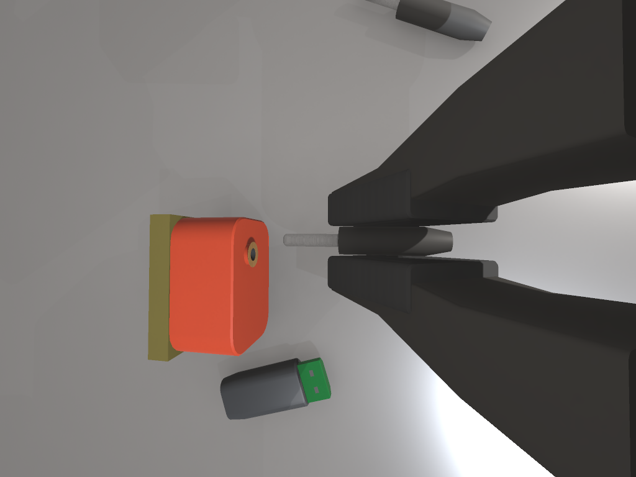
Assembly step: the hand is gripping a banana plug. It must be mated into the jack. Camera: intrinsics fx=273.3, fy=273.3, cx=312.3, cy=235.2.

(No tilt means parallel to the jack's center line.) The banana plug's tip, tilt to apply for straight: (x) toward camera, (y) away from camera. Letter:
x
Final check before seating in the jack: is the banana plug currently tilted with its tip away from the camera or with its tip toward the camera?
It is tilted with its tip 2° away from the camera.
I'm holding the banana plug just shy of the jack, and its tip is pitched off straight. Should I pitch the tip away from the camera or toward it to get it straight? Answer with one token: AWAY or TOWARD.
TOWARD
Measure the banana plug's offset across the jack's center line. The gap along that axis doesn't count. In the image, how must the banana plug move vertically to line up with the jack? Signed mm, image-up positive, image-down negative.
-4.9 mm
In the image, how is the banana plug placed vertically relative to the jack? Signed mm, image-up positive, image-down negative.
+4.9 mm
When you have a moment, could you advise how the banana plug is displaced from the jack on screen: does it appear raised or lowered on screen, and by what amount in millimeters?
Raised, 4.9 mm
